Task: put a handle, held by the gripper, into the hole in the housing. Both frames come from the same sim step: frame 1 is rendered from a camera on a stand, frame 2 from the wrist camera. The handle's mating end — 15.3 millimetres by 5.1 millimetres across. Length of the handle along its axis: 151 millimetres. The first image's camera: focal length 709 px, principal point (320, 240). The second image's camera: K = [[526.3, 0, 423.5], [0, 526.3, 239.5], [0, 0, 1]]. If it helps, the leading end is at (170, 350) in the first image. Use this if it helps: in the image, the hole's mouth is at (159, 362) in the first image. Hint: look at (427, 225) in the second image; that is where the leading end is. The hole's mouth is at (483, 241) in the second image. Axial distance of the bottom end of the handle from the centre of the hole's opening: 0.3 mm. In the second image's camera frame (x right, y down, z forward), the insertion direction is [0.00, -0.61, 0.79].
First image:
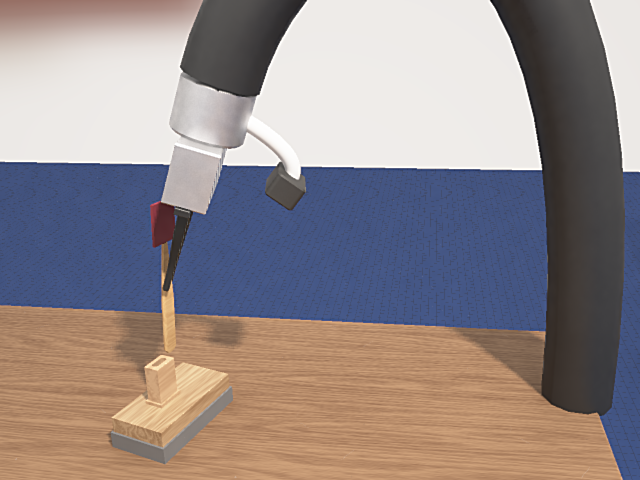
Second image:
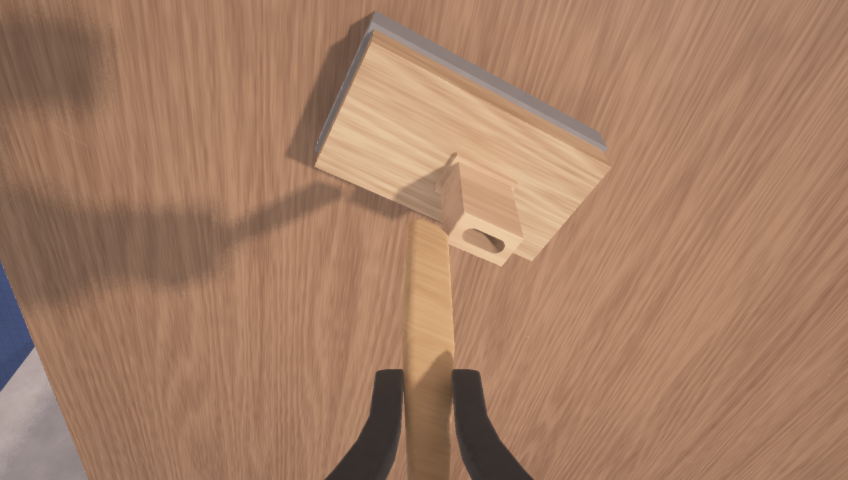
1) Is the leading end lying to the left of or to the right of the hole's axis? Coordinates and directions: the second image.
Left
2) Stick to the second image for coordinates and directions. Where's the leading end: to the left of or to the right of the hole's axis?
Left
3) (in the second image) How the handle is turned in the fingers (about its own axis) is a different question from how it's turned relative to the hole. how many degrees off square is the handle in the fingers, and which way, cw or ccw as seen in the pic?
28° cw
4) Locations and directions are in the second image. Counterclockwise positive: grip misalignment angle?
-28°
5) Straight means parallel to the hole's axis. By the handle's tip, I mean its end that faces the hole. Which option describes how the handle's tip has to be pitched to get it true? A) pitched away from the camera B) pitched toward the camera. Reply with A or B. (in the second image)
B
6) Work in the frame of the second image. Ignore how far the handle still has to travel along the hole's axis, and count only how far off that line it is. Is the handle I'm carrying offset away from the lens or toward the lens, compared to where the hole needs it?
It's offset toward the lens.
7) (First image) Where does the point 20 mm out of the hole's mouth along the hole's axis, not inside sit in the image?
(157, 343)
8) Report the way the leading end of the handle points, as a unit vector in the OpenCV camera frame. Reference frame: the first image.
[-0.02, 0.94, 0.35]
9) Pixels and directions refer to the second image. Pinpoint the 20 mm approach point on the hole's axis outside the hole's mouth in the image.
(489, 278)
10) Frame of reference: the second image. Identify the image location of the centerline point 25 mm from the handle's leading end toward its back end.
(428, 269)
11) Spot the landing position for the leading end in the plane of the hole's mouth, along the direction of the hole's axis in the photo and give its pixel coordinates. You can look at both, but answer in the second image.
(427, 225)
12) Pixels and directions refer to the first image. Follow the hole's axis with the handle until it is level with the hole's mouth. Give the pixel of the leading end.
(170, 351)
